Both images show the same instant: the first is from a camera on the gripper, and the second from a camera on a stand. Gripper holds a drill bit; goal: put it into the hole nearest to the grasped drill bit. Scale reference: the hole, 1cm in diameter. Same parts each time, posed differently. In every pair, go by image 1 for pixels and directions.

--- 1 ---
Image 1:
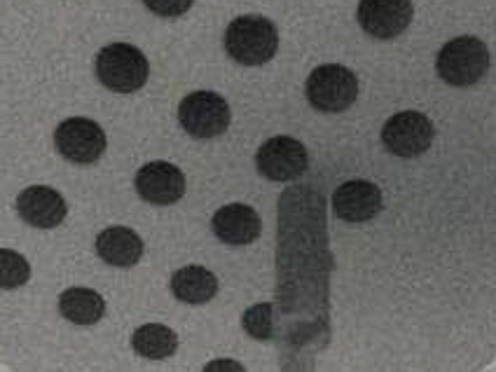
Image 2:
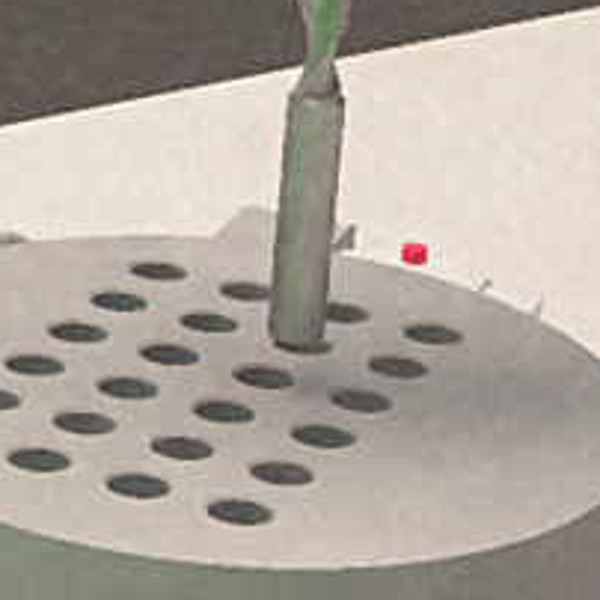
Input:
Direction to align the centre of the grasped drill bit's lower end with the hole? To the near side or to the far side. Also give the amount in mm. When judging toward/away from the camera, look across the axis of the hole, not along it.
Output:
4 mm to the near side
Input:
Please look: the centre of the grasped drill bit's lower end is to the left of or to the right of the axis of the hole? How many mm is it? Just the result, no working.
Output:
4 mm right
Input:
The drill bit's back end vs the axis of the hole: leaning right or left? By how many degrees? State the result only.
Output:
0.0 deg
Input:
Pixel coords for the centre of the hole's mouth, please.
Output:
[282, 160]
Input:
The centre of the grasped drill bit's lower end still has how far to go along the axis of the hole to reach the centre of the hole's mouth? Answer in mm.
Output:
9 mm

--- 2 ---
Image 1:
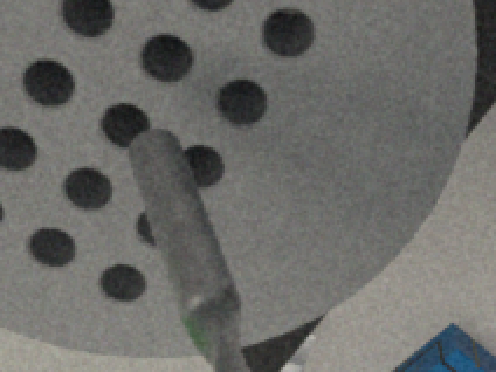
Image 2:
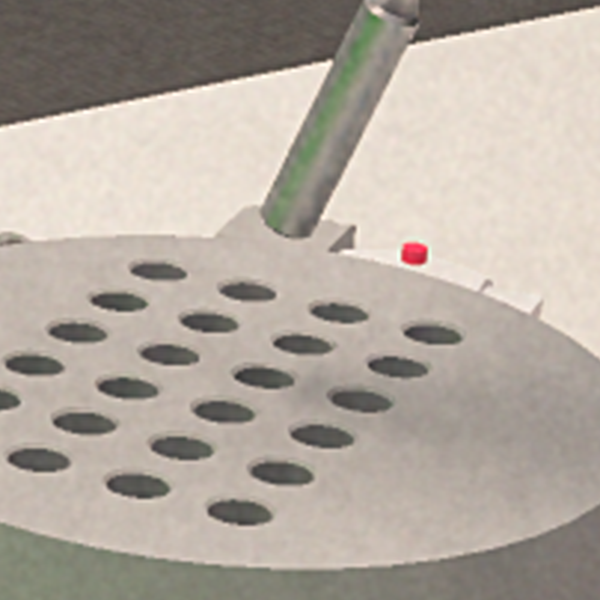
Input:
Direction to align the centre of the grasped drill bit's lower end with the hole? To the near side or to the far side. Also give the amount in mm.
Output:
4 mm to the near side
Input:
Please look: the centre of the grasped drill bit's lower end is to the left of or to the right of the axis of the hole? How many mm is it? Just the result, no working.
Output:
1 mm right
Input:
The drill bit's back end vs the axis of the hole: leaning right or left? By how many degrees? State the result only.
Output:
19.6 deg right
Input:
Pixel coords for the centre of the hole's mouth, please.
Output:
[167, 59]
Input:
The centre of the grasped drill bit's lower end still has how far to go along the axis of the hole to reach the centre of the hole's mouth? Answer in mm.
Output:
29 mm

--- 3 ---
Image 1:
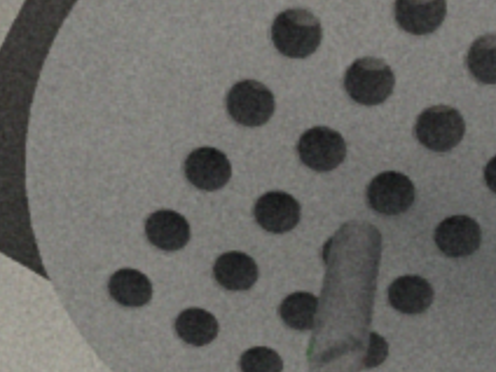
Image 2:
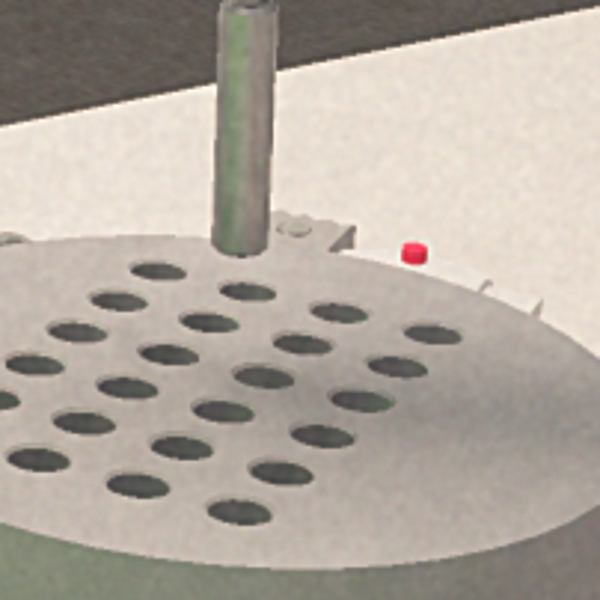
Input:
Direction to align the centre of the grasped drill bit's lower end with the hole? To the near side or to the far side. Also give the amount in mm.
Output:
0 mm
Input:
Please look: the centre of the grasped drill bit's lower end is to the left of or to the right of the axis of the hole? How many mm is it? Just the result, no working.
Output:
6 mm left
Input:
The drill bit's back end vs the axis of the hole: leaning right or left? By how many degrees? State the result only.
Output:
2.4 deg left
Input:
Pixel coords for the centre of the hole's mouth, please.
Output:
[391, 194]
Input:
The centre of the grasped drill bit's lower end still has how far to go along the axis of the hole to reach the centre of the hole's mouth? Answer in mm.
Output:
22 mm

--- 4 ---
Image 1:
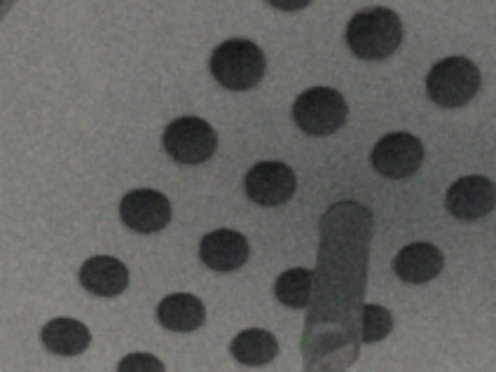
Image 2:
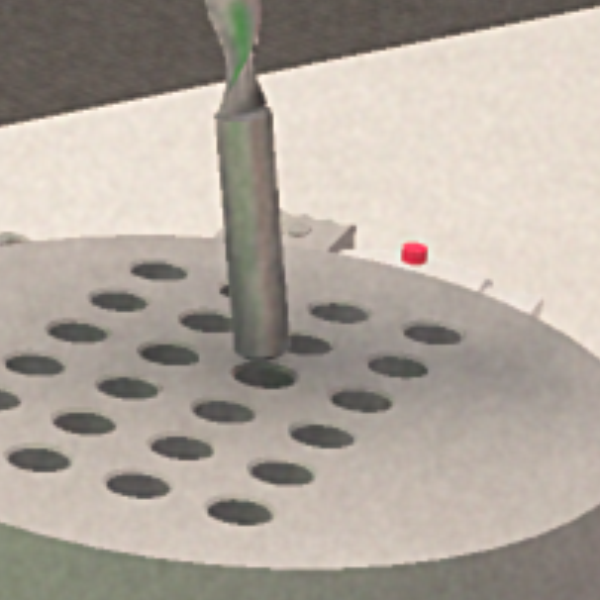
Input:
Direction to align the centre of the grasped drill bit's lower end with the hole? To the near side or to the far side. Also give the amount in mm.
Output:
2 mm to the far side
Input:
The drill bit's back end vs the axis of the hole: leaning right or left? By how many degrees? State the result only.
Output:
7.7 deg left
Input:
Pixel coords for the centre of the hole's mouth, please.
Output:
[347, 226]
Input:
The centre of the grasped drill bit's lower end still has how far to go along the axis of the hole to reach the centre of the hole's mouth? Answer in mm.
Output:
3 mm
